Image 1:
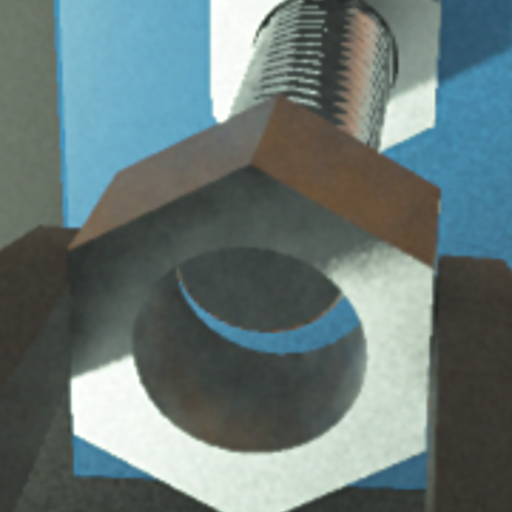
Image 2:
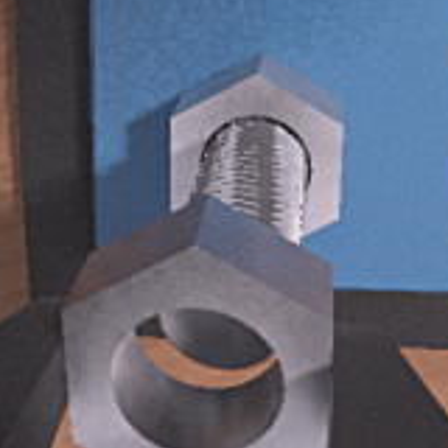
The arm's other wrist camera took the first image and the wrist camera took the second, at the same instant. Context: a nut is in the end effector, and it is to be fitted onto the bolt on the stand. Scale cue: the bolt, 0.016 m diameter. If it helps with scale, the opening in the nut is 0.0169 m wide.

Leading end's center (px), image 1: [279, 262]
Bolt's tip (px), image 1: [263, 253]
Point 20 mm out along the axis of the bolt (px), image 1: [219, 391]
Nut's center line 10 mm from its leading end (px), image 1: [258, 326]
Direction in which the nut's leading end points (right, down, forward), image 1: [0.00, -0.30, 0.95]
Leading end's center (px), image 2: [209, 320]
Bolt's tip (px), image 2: [225, 312]
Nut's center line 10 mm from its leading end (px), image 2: [200, 367]
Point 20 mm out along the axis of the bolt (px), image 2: [205, 410]
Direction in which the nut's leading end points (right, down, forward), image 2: [-0.05, -0.30, 0.95]
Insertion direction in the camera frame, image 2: [-0.04, -0.30, 0.95]
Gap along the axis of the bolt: 1.8 mm
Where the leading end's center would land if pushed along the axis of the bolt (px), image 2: [211, 313]
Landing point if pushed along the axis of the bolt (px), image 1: [282, 251]

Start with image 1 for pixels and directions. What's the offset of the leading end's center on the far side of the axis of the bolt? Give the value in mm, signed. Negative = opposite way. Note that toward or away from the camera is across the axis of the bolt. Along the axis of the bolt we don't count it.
-0.6

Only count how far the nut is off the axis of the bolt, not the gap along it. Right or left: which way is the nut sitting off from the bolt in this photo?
right

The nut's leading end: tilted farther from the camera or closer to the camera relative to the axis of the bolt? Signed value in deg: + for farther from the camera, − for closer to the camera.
0

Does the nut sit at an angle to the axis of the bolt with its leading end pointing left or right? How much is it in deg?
Right, 1 degree
